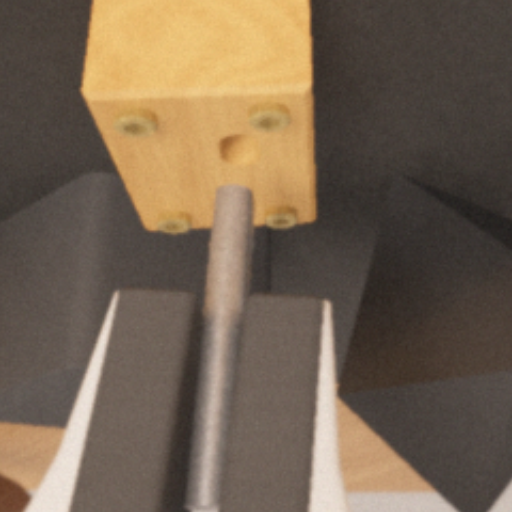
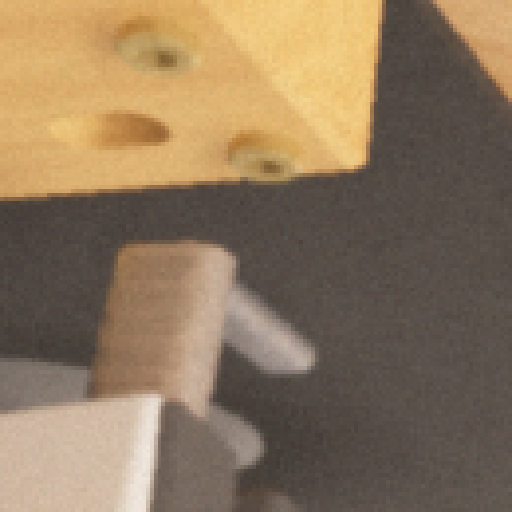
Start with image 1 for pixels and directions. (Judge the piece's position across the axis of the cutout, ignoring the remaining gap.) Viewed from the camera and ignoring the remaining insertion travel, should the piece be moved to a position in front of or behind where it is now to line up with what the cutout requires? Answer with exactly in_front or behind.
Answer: behind
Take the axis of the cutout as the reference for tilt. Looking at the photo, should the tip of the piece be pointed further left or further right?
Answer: It should be pointed further left.
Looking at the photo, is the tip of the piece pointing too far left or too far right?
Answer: It's pointing too far right.
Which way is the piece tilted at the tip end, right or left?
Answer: Right
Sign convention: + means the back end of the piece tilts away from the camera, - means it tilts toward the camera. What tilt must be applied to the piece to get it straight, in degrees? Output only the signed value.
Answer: -2
